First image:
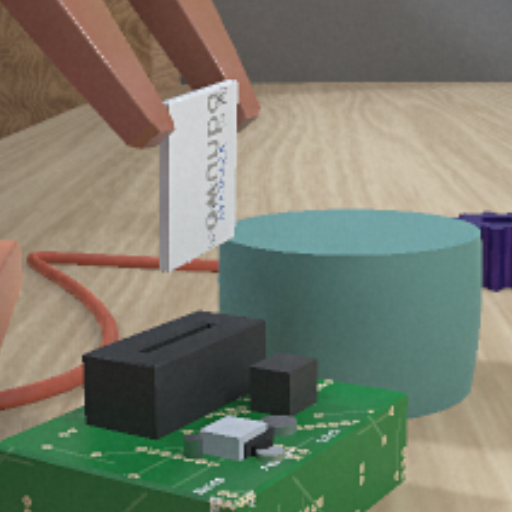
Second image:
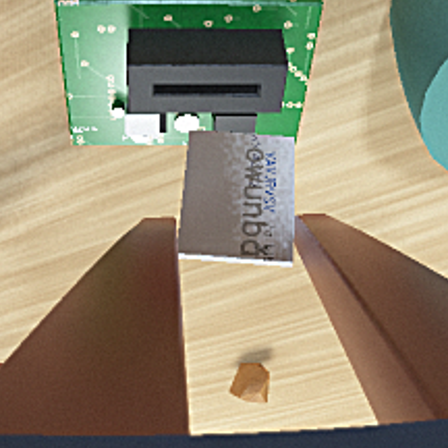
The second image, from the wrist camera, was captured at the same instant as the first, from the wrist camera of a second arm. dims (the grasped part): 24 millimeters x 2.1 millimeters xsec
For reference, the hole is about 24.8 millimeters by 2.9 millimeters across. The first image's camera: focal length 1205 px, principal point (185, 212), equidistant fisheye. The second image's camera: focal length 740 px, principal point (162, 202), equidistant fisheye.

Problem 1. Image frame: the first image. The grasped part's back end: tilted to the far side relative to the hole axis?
no

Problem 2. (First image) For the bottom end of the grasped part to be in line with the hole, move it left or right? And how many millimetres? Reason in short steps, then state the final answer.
Leading end at (198, 253), hole at (178, 335)
Gap along the axis ≈ 14.7 mm
Pushed straight in, it lands at (199, 327)
Its miss has a component of 21.9 px right
Scale that way ≈ 5.18 px/mm
Offset = 21.9 / 5.18 = 4.2 mm
=> 4.2 mm left

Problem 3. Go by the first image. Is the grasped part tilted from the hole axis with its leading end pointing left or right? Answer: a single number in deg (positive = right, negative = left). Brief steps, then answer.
Leading end at (198, 253)
30 mm back along its center line: (199, 101)
If it were straight, that would be at (195, 98)
The difference has a component of 4.5 px right
At about 5.33 px/mm, that's 4.5 / 5.33 = 0.8 mm
Its back end leans asin(0.8 / 30) = 2° that way, so its leading end points left
=> -2

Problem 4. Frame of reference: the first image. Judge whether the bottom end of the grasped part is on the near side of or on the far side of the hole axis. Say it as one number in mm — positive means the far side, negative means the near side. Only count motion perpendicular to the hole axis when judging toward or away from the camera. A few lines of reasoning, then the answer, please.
The first image: leading end at (198, 253), hole at (178, 335)
The second image: leading end at (242, 135), hole at (206, 90)
Let g be the gap along the axis, d the offset away from the first image's camera, and s the offset to the right in the first image
s ≈ 4.2 mm
In the first image it looks 15.7 mm out along the axis: 0.97 g + 0.26 d = 15.7
In the second image it looks 7.3 mm across the axis (right is positive): 0.88 d + 0.48 s = 7.3
Solving: g = 14.6 mm, d = 6.0 mm
=> 6.0

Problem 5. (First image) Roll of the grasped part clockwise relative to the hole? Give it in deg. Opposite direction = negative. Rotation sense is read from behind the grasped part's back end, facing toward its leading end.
-1

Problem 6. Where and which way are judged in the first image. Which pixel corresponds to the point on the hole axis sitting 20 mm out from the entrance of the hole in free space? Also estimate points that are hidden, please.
(175, 232)

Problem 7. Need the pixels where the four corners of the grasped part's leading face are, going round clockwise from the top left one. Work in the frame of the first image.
(159, 270), (225, 235), (234, 237), (168, 273)

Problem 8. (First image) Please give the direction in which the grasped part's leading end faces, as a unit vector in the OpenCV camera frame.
[-0.01, 0.95, 0.31]

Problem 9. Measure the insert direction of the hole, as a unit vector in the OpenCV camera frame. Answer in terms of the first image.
[0.02, 0.99, 0.16]

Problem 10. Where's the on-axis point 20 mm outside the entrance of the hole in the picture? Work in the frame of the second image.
(211, 152)

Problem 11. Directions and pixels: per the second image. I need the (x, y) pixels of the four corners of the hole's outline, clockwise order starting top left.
(154, 86), (258, 86), (257, 95), (154, 94)

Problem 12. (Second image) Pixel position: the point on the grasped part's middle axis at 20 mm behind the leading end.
(237, 210)

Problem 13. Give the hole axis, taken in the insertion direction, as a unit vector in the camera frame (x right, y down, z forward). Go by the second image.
[-0.01, -0.79, 0.61]

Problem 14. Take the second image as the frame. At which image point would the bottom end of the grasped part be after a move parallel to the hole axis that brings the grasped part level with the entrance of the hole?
(237, 90)
